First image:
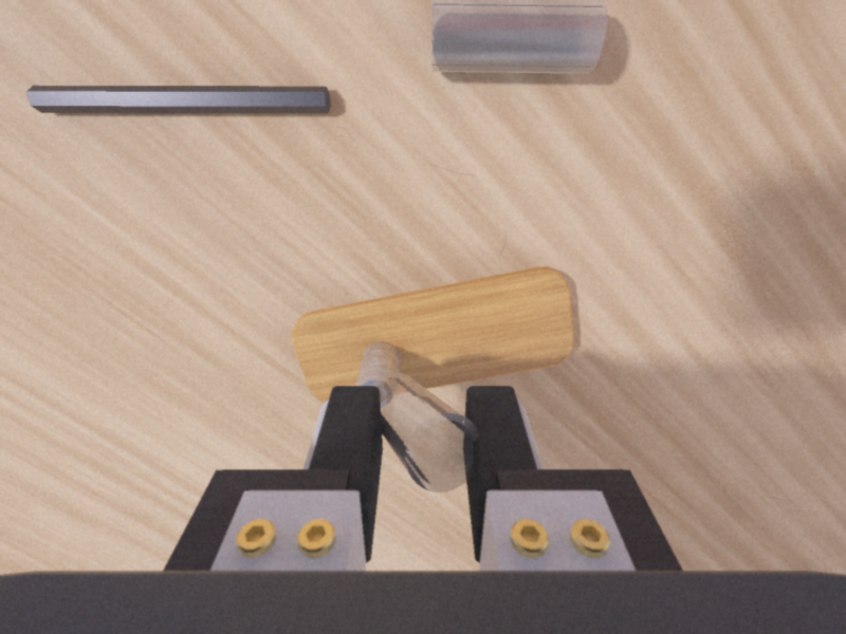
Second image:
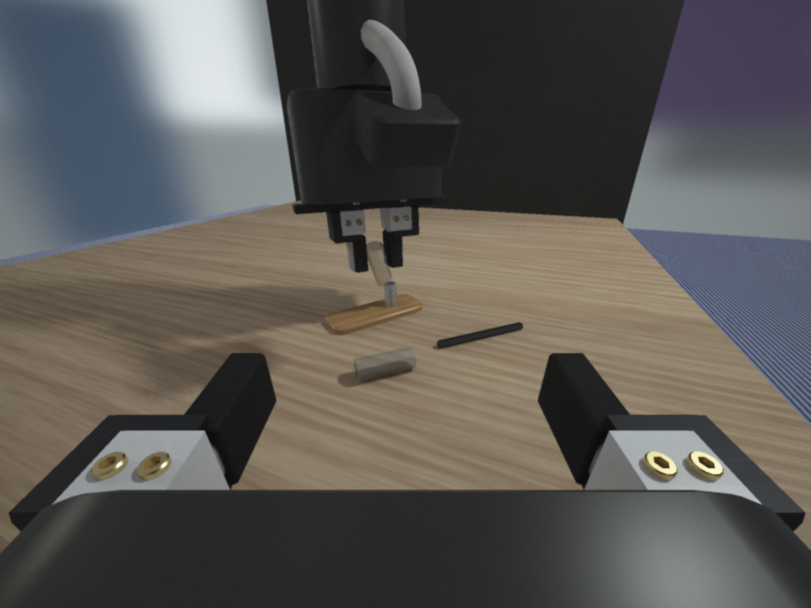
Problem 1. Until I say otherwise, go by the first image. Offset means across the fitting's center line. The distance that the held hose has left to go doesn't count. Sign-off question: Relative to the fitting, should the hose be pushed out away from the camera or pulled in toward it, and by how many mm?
Out away from the camera, 1 mm

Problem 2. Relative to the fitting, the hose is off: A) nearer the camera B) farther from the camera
A

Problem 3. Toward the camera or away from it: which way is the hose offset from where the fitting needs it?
Toward

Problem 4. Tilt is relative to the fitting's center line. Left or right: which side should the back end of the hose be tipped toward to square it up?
Left

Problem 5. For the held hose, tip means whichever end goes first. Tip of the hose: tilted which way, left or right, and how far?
15° to the left

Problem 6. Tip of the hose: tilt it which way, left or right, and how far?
15° to the right

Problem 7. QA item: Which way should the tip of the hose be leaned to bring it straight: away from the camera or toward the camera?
The tip should be leaned 21° toward the camera.

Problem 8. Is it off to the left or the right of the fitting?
right
